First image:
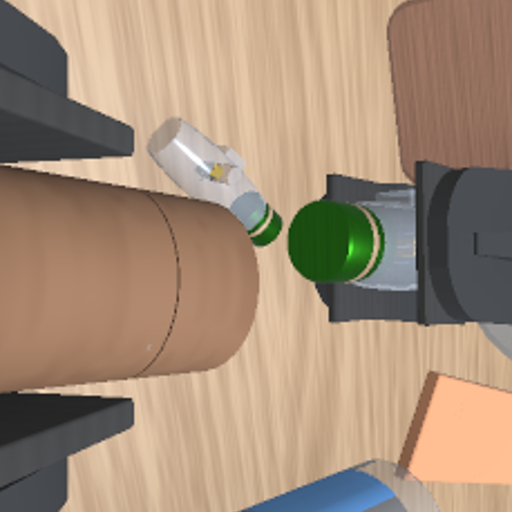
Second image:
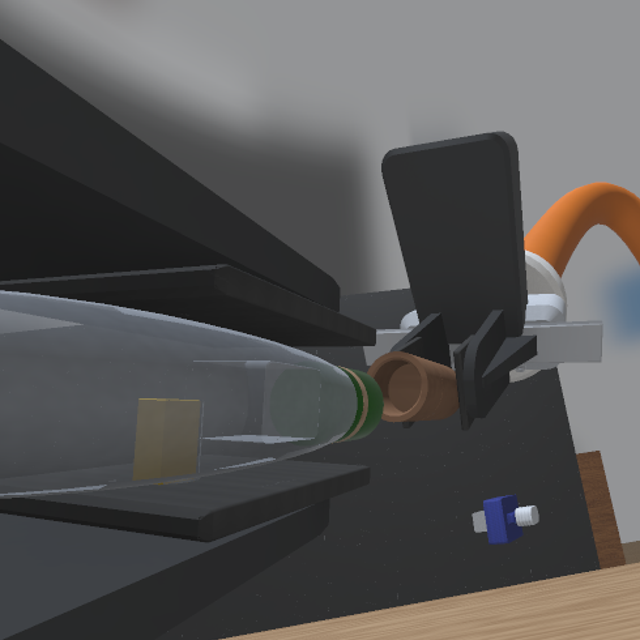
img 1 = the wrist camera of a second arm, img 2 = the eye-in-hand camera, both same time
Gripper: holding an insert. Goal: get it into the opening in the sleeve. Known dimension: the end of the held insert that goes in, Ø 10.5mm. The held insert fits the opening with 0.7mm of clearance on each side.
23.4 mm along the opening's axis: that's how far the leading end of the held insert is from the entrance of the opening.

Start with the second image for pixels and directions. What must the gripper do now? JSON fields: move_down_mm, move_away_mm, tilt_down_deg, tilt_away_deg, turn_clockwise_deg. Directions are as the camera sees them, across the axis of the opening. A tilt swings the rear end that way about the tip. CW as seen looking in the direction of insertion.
{"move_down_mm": -3.9, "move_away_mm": 6.4, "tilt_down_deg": 0, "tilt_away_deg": 2, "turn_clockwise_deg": 0}
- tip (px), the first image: (317, 241)
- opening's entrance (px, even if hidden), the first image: (196, 285)
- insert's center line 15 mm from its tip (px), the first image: (381, 245)
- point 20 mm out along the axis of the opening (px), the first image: (328, 290)
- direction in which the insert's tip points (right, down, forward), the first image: [-0.63, 0.01, -0.78]
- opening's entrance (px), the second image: (395, 386)
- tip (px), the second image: (353, 404)
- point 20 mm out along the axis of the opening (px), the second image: (334, 378)
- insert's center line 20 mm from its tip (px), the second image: (236, 401)
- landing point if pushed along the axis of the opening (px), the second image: (420, 407)
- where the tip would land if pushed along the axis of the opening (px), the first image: (167, 221)
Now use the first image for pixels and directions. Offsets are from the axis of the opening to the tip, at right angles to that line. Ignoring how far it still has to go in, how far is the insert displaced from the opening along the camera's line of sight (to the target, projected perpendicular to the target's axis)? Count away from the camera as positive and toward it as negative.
+4.8 mm
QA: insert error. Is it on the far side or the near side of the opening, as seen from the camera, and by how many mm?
Far side, 4.8 mm
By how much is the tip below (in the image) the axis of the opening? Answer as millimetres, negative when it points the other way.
-5.8
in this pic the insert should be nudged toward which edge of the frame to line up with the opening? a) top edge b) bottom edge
b
